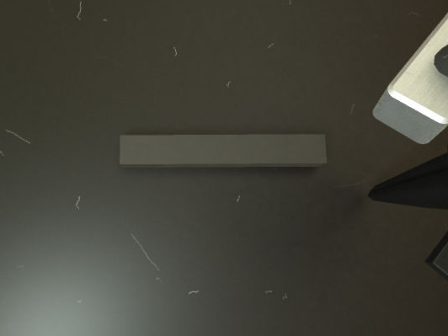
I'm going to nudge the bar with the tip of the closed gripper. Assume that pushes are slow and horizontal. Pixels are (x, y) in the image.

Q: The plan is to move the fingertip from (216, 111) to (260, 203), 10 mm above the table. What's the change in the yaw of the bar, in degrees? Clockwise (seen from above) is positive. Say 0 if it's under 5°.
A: 33

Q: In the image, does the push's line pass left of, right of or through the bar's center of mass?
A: Right of it

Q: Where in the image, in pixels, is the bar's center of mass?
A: (221, 151)

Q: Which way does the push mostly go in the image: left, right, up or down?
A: down
